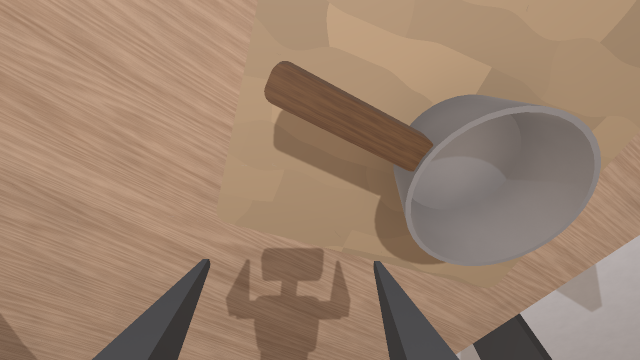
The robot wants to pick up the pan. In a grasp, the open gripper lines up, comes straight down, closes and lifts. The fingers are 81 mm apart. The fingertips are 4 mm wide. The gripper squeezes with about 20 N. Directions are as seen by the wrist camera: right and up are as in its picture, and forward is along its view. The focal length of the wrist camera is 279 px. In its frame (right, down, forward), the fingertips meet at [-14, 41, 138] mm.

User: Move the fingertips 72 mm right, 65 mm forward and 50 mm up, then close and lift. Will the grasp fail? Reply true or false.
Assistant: false

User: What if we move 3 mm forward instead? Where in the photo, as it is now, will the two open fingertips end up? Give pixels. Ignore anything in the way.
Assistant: [212, 260] and [372, 262]

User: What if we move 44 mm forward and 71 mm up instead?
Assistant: [236, 132] and [360, 135]

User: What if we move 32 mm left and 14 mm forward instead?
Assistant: [161, 253] and [310, 255]

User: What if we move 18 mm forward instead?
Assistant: [222, 252] and [367, 253]
